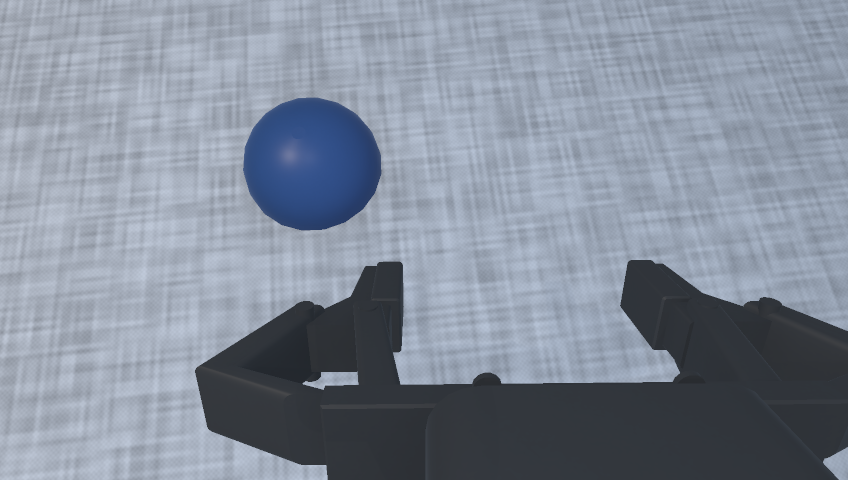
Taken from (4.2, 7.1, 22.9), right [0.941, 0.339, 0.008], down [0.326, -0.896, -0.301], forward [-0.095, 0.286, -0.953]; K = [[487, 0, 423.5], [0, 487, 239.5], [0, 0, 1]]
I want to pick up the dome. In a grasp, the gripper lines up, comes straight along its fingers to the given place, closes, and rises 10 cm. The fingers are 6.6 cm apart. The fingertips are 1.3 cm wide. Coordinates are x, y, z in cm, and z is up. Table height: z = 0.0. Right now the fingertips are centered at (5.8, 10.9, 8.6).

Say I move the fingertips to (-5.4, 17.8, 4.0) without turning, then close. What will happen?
The fingers miss it, and close on air.

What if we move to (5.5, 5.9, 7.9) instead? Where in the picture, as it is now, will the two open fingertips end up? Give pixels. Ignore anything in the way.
(331, 451) and (563, 449)
